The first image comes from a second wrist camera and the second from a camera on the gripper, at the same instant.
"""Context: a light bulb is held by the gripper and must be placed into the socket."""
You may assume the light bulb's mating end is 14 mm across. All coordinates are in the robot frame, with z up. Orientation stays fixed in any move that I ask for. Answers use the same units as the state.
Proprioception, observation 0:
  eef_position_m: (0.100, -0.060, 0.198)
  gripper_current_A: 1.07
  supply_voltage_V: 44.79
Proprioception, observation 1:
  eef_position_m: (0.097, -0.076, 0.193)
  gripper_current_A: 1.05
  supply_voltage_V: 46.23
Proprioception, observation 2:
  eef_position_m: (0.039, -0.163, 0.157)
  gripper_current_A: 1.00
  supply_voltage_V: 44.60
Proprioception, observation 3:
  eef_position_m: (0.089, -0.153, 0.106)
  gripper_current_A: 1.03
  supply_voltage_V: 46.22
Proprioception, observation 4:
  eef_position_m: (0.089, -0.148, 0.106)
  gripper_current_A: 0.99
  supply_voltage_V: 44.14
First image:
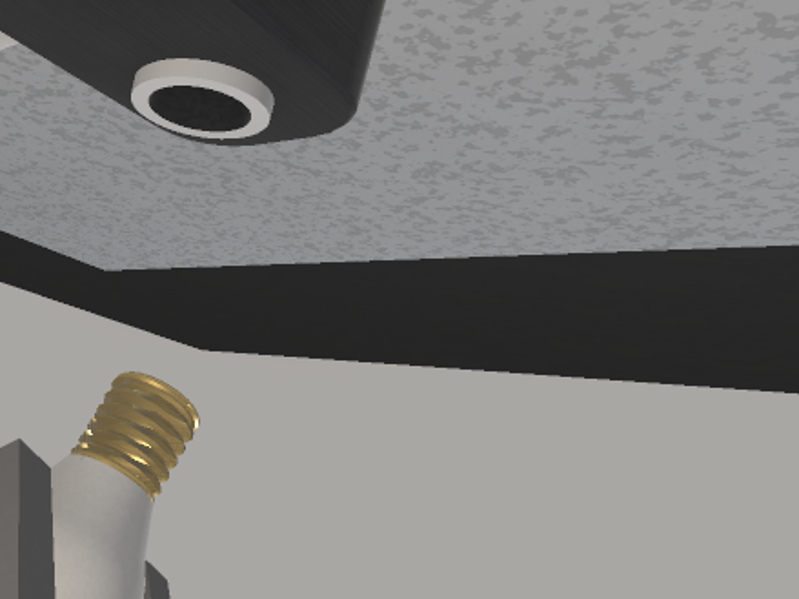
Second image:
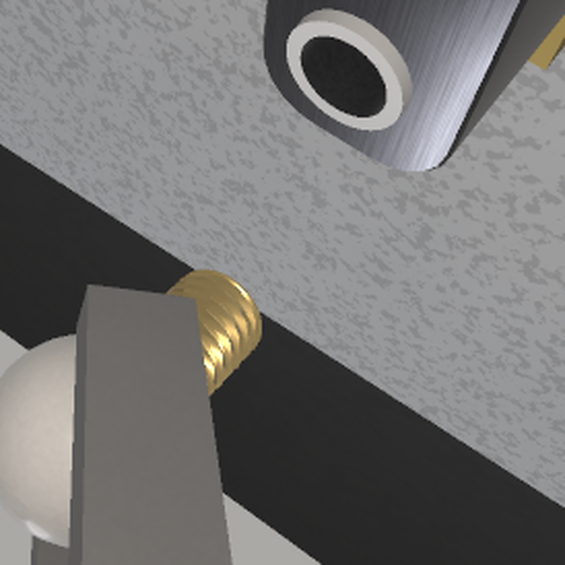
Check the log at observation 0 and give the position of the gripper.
(0.100, -0.060, 0.198)
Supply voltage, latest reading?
44.14 V
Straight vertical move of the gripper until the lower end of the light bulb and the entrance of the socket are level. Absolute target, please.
(0.089, -0.148, 0.065)
